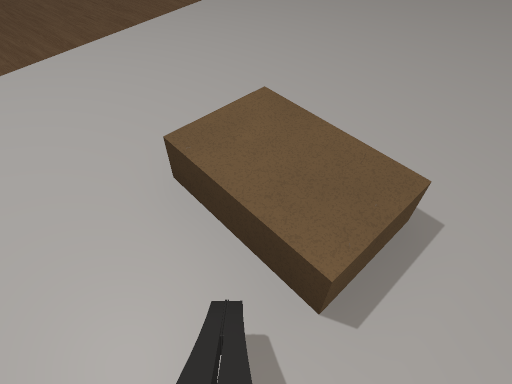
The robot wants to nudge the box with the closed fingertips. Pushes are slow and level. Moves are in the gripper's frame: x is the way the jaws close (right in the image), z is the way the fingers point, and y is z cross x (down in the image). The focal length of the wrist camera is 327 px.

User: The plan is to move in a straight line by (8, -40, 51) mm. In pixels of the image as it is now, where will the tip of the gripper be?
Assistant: (247, 191)

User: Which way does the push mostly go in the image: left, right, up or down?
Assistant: up

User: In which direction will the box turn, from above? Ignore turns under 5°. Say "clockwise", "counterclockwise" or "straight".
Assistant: clockwise
